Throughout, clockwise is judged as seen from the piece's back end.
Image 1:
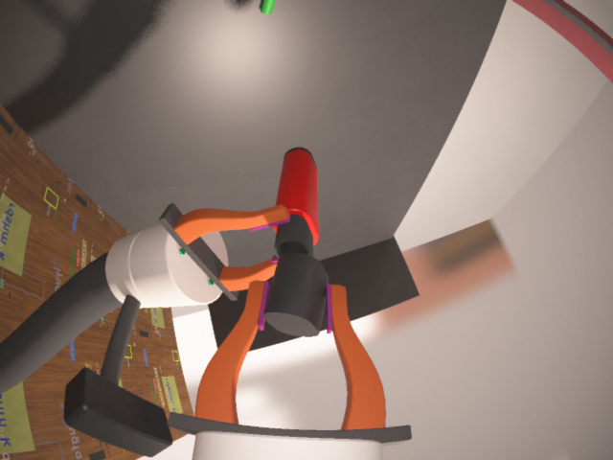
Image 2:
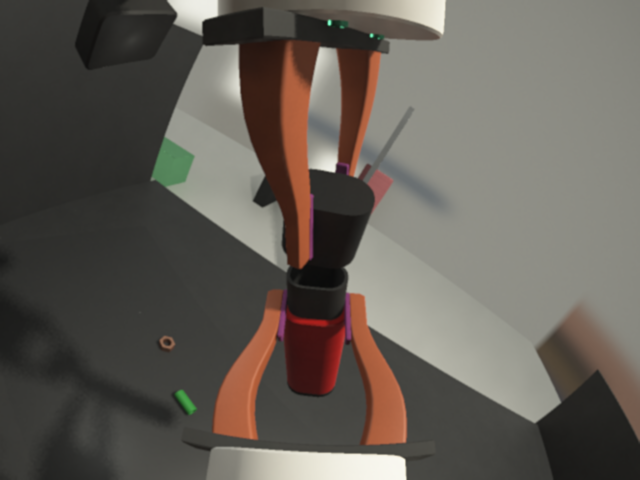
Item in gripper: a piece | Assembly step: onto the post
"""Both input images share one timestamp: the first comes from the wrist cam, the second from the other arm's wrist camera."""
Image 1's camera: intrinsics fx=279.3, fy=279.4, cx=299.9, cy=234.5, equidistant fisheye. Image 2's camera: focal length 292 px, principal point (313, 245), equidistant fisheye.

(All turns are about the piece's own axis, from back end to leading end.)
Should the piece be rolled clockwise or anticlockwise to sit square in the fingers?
clockwise
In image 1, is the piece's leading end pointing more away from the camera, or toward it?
away
